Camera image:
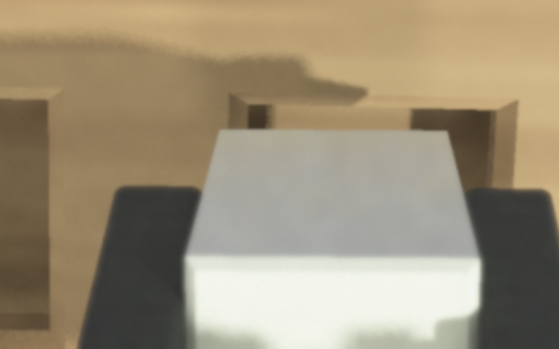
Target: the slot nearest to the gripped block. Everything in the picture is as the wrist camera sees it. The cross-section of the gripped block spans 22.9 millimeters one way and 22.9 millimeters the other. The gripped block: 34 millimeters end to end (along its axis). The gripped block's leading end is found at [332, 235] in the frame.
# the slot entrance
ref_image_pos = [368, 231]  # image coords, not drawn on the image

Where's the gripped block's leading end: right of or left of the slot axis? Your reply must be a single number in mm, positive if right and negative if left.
-4
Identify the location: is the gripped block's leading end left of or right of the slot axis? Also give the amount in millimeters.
left, 4 mm
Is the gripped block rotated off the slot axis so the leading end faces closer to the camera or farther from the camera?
farther
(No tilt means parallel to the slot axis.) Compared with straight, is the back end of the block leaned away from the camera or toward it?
Toward the camera
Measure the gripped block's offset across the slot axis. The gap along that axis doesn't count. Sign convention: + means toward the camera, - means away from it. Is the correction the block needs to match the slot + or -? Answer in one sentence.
The correction is -.
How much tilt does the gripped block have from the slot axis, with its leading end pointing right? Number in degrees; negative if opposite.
1
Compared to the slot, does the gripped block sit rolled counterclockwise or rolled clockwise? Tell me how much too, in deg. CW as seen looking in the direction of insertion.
counterclockwise, 1 deg
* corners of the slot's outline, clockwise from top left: [247, 110], [499, 116], [485, 346], [242, 342]
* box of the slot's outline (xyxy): [242, 110, 499, 346]
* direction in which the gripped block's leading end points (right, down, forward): [0.00, -0.15, 0.99]
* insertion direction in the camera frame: [-0.03, -0.20, 0.98]
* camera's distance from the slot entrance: 15.6 cm
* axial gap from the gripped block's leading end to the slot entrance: 9 mm
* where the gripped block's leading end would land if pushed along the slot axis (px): [330, 199]
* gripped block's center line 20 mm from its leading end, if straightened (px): [338, 333]
